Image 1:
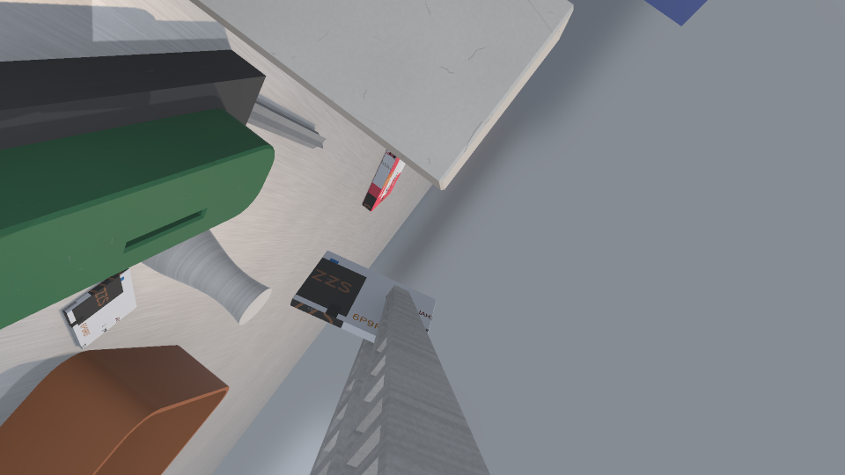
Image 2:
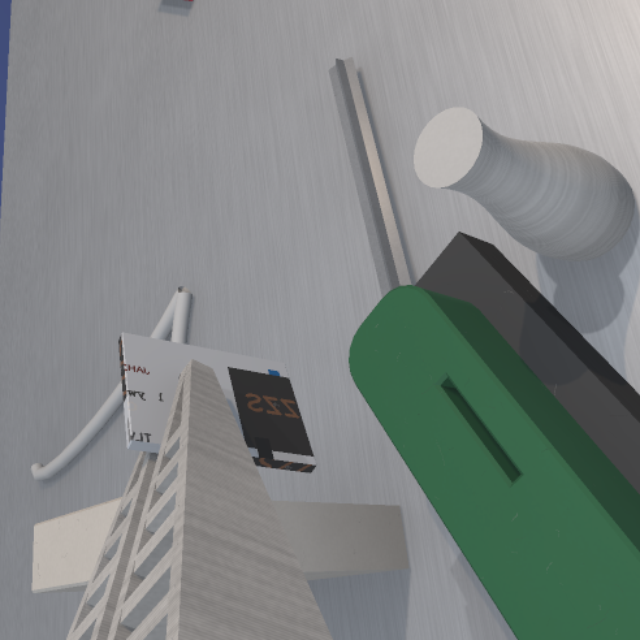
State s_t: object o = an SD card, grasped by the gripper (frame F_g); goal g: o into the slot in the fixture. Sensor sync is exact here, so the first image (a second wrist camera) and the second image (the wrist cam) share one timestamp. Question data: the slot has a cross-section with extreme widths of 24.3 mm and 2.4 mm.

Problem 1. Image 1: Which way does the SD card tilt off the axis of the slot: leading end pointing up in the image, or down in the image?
Down
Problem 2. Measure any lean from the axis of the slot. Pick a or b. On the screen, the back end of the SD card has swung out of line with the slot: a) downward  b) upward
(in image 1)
b
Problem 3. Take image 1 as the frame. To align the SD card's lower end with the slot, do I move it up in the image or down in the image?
Down
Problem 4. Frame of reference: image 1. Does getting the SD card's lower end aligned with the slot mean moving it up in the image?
No
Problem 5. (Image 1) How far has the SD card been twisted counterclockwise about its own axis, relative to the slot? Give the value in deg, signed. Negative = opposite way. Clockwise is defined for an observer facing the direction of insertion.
-2
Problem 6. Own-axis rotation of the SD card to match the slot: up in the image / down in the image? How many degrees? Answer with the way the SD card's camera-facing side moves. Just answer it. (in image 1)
2° down
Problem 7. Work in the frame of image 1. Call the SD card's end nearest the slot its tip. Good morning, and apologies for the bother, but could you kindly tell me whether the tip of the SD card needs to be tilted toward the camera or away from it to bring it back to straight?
Away
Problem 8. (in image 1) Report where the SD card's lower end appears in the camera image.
(310, 275)
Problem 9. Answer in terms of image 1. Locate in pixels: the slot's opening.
(168, 228)
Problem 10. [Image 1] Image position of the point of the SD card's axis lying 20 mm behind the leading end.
(384, 309)
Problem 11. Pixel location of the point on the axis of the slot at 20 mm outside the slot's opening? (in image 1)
(231, 278)
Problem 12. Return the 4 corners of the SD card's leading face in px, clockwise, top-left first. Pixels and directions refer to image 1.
(327, 250), (324, 256), (289, 305), (292, 298)
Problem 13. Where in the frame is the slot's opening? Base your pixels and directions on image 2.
(476, 426)
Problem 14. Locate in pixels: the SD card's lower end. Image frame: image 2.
(297, 414)
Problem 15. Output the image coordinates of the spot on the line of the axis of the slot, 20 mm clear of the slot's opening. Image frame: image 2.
(407, 416)
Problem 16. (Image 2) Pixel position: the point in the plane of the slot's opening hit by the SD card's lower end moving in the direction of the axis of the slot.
(424, 431)
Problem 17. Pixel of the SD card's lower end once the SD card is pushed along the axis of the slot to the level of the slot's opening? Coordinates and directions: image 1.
(202, 190)
